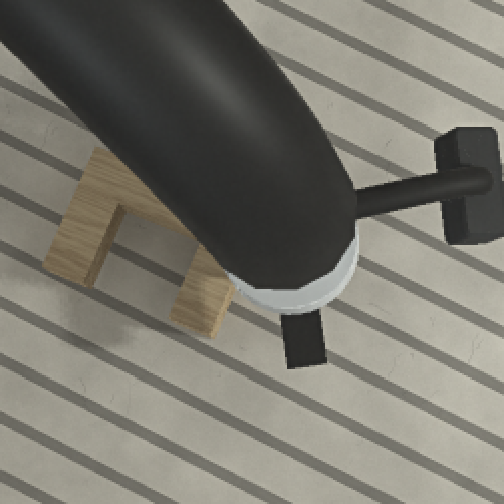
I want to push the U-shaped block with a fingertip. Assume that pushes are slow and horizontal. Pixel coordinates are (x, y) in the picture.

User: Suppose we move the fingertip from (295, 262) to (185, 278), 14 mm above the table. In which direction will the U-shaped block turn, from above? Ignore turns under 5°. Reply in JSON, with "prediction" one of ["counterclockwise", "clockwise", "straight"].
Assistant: {"prediction": "clockwise"}
